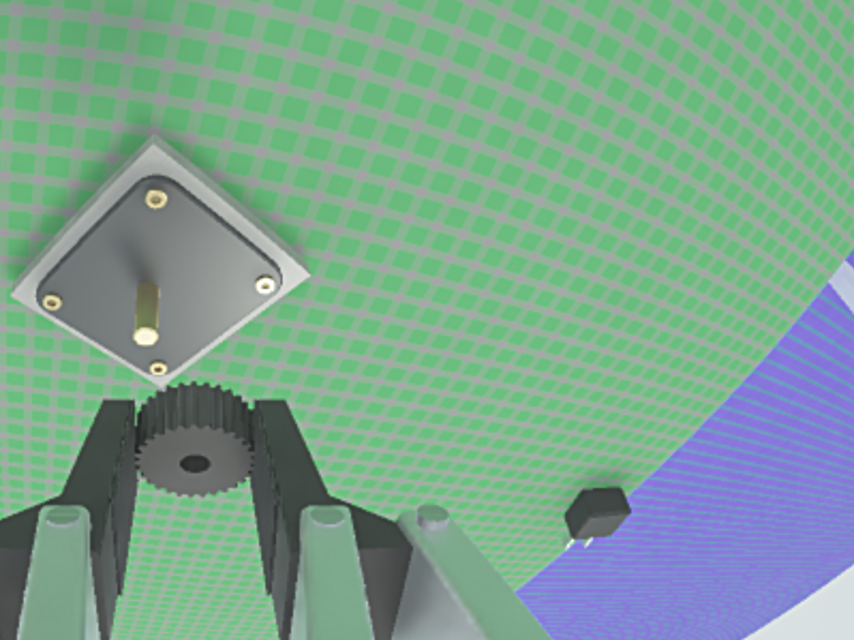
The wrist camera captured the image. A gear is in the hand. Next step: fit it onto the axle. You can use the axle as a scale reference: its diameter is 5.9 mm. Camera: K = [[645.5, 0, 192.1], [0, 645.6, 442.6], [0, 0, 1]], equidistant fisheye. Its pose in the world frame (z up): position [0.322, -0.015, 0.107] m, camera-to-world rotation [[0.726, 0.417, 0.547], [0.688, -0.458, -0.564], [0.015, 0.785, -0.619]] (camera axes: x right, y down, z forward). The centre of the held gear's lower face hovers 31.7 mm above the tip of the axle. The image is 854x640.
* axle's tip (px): (145, 337)
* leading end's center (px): (195, 421)
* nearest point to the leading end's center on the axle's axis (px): (140, 438)
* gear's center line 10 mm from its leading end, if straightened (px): (196, 460)
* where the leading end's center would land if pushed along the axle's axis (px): (192, 320)

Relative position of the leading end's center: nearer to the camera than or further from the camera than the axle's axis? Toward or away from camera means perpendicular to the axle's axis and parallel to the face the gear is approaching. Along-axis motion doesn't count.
nearer

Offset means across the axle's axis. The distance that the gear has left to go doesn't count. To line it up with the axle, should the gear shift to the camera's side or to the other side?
the other side

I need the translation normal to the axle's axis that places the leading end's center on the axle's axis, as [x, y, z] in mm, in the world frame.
[-4.7, -12.0, 0.0]

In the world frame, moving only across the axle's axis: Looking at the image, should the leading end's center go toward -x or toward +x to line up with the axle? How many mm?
4.7 mm -x

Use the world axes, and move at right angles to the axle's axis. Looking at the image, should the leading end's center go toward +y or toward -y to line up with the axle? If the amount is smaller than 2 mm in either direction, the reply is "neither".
-y

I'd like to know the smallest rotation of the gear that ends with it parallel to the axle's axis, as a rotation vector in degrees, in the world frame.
[-1, 0, 0]
